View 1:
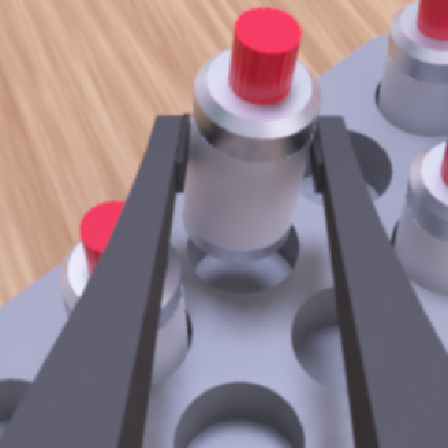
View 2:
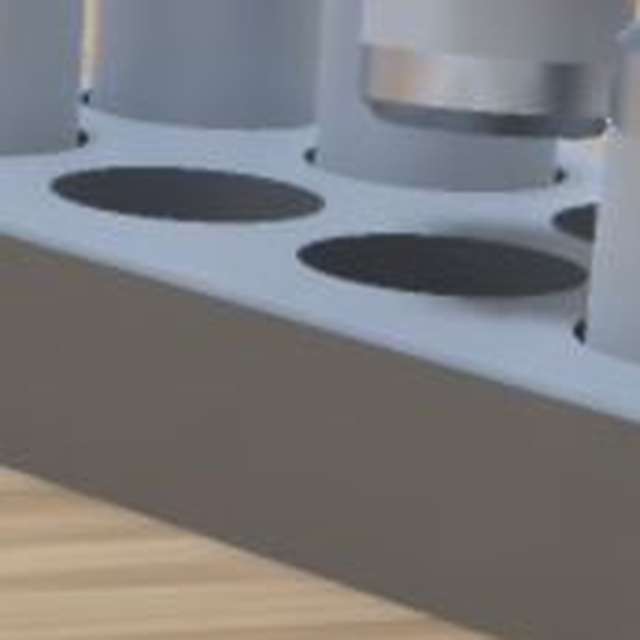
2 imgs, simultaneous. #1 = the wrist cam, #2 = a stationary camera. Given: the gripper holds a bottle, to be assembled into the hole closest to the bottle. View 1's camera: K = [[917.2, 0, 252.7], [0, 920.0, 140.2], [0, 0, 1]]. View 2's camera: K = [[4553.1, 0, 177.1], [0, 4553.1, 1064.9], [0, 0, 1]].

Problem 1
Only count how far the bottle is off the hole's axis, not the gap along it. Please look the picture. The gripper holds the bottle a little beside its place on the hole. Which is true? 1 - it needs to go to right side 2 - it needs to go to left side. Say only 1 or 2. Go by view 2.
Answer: 2
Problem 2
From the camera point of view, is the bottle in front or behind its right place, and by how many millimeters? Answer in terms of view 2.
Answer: In front, 1 mm
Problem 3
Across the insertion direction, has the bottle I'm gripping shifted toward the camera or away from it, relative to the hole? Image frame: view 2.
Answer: It has shifted toward the camera.
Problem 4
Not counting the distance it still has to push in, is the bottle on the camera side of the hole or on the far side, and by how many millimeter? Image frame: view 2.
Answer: On the camera side, 1 mm.
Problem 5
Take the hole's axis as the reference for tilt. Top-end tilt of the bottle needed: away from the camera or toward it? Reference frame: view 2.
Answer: The top end needs tilting 6° toward the camera.
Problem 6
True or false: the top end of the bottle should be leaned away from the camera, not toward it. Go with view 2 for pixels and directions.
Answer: False
